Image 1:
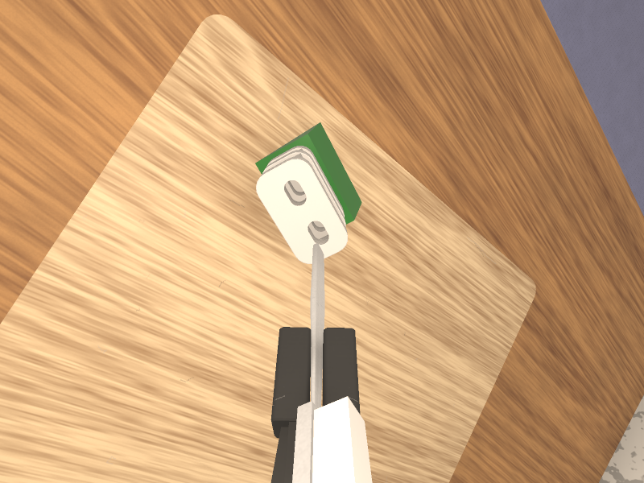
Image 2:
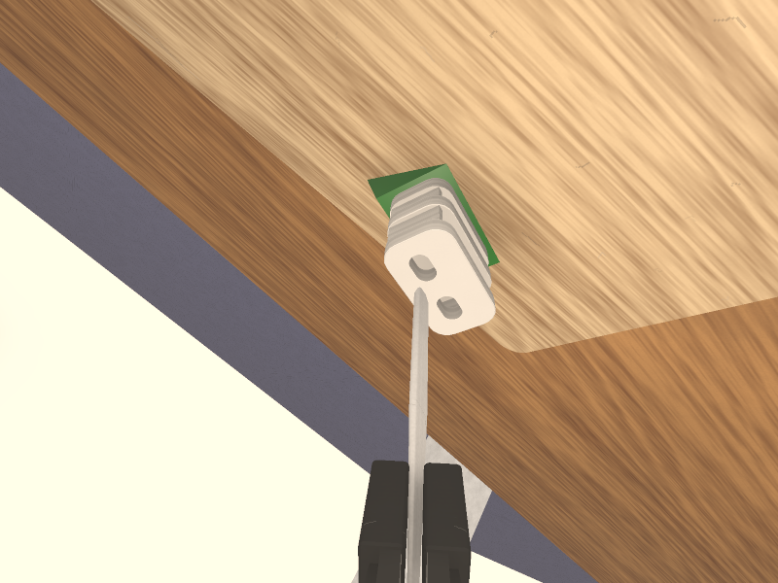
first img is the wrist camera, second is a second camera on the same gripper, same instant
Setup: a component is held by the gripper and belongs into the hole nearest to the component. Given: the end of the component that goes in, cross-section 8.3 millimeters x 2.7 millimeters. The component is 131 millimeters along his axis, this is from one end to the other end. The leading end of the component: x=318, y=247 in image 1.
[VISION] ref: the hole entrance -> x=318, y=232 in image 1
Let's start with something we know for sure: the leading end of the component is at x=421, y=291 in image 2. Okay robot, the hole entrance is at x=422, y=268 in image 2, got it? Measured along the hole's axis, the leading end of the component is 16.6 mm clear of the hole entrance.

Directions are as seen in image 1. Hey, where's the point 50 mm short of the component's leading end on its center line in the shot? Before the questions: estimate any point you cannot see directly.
x=317, y=300
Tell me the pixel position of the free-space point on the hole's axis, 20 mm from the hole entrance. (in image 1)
x=318, y=247
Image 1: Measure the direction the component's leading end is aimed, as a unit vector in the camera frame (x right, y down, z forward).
[0.00, -0.38, 0.92]
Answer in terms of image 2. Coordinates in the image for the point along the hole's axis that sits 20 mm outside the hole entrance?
x=422, y=300
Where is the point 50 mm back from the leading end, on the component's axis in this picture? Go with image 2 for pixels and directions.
x=418, y=399
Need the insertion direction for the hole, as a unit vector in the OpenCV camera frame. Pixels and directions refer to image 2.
[0.07, -0.65, 0.76]
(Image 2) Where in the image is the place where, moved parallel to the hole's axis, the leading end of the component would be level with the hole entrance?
x=422, y=265
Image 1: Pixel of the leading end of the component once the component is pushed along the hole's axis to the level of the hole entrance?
x=318, y=235
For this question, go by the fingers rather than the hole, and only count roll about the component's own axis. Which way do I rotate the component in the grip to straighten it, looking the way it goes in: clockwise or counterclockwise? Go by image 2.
clockwise
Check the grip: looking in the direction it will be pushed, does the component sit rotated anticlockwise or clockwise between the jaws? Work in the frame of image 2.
It sits rotated anticlockwise between the jaws.
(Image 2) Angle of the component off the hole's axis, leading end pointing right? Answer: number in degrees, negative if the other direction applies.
0
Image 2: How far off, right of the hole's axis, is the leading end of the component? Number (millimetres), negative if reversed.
-0.3
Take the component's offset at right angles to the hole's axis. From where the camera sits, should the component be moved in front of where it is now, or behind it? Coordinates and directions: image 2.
behind
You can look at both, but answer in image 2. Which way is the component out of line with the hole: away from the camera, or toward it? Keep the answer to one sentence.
It is out of line toward the camera.
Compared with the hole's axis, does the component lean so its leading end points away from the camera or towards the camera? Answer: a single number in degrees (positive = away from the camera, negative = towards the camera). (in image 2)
0
